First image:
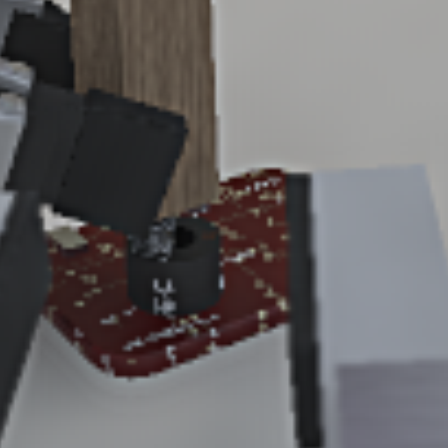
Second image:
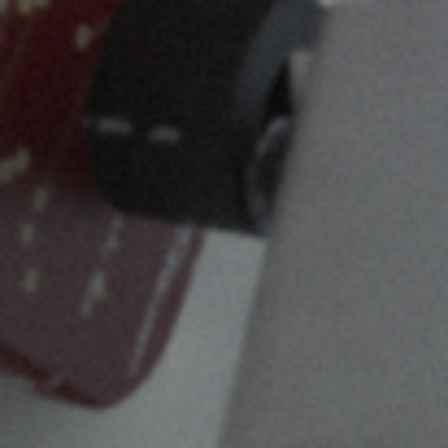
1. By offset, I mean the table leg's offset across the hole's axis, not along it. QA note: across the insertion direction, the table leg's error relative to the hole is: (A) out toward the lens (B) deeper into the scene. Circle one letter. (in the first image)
A
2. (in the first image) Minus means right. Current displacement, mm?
4.7 mm
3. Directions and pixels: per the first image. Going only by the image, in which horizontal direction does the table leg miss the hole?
Leftward
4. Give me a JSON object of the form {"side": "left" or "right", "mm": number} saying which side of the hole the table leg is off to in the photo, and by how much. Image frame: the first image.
{"side": "left", "mm": 4.7}
